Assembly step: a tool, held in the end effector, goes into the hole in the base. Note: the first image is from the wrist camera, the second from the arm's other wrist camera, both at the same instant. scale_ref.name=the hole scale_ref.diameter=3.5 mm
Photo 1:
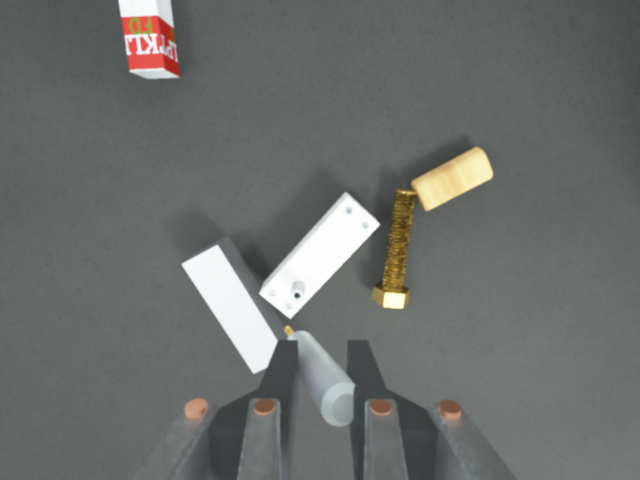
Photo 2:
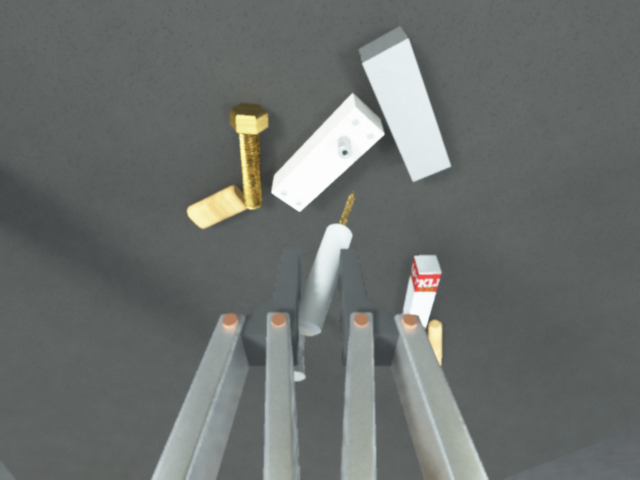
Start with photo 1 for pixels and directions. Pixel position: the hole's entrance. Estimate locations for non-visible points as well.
x=296, y=295
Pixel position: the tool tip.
x=285, y=326
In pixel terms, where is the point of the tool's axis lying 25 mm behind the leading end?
x=299, y=345
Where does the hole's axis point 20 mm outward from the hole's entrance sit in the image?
x=294, y=312
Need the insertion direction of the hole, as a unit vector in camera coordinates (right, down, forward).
[0.01, -0.24, 0.97]
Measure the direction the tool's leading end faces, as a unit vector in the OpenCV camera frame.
[-0.29, -0.05, 0.95]
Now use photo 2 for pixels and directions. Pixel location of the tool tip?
x=354, y=191
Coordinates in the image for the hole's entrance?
x=345, y=153
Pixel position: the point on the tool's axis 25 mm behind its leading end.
x=339, y=232
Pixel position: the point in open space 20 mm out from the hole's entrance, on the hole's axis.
x=347, y=174
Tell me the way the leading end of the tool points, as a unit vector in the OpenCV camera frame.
[0.30, -0.78, 0.55]
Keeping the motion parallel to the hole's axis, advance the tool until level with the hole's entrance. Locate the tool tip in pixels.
x=349, y=153
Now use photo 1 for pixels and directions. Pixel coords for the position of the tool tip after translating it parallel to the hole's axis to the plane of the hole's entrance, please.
x=292, y=295
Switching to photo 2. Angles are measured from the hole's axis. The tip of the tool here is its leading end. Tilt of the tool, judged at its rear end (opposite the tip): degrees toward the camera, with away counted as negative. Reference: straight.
-8°
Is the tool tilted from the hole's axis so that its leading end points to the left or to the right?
Right
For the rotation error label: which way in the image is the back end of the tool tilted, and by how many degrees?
Left, 19°
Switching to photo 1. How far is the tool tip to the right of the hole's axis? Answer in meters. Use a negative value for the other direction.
-0.002
